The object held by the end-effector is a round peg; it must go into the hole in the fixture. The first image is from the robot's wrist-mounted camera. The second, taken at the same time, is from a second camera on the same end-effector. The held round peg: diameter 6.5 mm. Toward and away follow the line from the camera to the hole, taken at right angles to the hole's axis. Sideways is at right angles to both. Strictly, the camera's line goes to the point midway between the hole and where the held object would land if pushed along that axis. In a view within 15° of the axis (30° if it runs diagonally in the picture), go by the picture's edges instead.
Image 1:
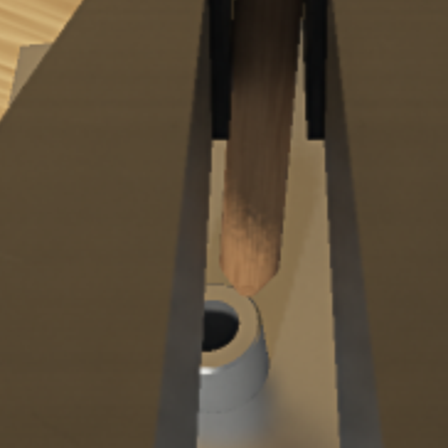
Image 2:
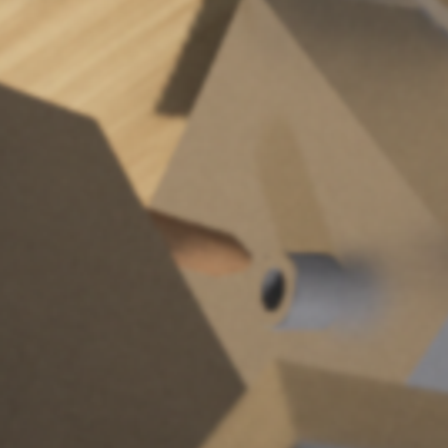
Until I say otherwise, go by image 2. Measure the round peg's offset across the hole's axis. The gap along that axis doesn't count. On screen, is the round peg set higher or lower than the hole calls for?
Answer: higher

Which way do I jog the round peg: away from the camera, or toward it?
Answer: away

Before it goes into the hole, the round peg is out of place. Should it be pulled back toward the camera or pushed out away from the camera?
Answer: Pushed out

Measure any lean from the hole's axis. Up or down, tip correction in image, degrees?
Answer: Up 11°
